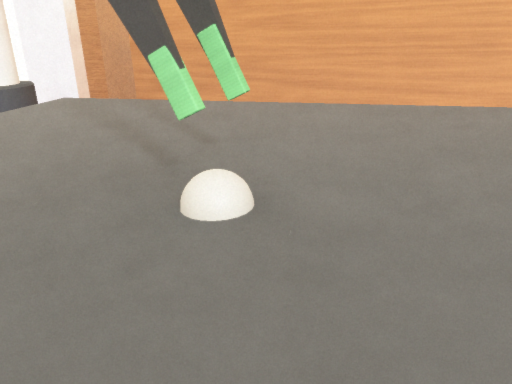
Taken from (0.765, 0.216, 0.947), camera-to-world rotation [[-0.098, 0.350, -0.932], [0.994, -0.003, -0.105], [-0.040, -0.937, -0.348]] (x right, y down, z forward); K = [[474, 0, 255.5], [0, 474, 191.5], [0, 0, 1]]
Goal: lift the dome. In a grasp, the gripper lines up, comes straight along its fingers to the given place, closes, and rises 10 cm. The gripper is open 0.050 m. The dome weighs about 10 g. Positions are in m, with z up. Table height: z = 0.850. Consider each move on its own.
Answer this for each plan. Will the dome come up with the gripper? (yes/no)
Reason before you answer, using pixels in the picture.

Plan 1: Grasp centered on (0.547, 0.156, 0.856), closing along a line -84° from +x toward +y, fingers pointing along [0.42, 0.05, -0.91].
Open fingertips: (138, 212) and (237, 207)
Their height above the table: 0.006 m
Way in: a finger hits the dome at (237, 187).
Answer: no

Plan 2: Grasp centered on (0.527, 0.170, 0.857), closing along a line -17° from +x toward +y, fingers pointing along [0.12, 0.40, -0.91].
Open fingertips: (198, 211) and (239, 179)
Their height above the table: 0.007 m
Way in: clear.
The fingers overlap it by 0.015 m from their tips.
Width at the pads: 0.037 m
Once gripped, the pads press on it about 20° from head-on.
Weight: about 10 g
Center of mass: (216, 193)
The pads can hold that.
Answer: yes
